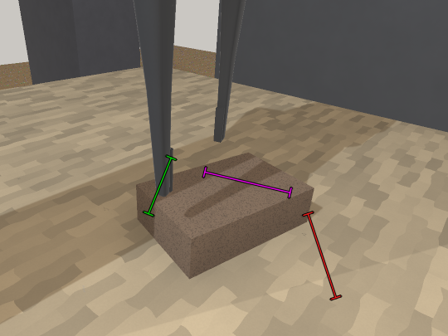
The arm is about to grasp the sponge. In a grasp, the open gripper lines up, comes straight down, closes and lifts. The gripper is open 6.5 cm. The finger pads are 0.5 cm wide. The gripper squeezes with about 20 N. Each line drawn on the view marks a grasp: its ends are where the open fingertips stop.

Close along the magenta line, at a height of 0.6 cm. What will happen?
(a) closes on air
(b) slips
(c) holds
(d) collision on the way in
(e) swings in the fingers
b
